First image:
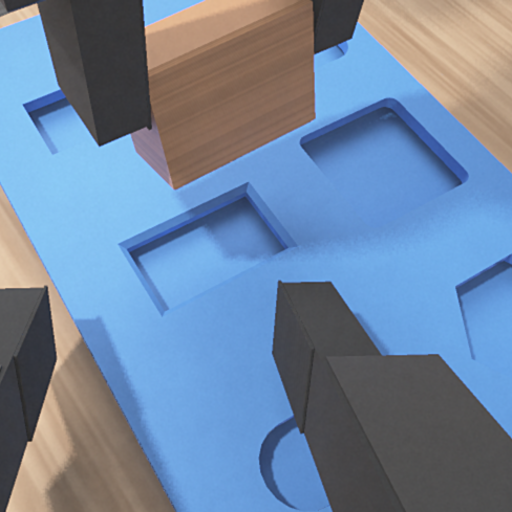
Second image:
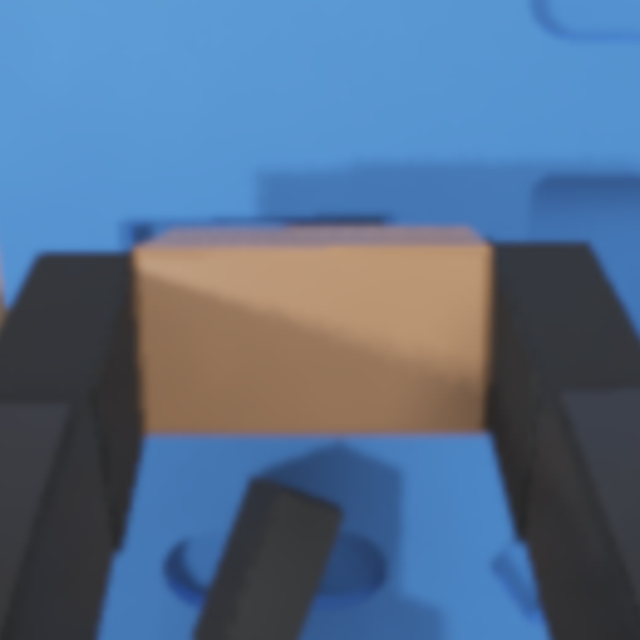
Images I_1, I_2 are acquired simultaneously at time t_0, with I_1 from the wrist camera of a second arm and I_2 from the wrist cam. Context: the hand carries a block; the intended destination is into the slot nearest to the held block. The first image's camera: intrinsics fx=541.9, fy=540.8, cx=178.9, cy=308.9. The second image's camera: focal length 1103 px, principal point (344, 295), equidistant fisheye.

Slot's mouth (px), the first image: (208, 245)
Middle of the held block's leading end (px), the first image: (223, 138)
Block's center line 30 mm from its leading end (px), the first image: (205, 29)
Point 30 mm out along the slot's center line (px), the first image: (214, 186)
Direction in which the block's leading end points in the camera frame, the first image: [0.21, 0.64, 0.74]
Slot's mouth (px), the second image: (258, 289)
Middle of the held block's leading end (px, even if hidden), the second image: (321, 305)
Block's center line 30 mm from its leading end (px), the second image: (312, 342)
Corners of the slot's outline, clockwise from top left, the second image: (128, 230), (384, 224), (383, 345), (141, 350)
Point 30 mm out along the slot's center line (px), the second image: (252, 380)
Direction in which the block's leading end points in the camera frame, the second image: [0.02, -0.14, 0.99]
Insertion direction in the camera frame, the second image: [-0.04, -0.49, 0.87]
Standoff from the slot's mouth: 29.5 mm
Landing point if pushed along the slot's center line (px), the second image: (318, 222)
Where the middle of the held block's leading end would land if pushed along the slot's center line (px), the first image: (216, 201)

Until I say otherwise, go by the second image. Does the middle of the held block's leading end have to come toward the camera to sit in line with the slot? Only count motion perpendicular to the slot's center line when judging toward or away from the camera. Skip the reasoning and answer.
No

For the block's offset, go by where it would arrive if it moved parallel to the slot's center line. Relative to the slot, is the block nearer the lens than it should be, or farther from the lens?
Nearer

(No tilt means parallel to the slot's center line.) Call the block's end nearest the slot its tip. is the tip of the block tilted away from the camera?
yes

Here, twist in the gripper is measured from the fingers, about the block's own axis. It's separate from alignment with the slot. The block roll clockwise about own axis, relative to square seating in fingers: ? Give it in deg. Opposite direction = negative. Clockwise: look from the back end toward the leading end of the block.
0

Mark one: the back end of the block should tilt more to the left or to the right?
right

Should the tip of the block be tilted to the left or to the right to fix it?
The tip should be tilted to the left.

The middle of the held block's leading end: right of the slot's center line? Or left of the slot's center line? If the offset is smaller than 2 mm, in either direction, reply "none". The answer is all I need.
Right

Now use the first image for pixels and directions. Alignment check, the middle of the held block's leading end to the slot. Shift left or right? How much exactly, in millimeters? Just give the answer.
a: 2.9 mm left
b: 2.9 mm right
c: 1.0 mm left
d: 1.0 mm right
c

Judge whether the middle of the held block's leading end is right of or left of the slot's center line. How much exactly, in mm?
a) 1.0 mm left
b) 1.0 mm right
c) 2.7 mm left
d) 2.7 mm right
b

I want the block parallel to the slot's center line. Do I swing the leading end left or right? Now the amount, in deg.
Left, 15°

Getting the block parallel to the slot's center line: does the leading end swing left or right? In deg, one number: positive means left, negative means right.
+15
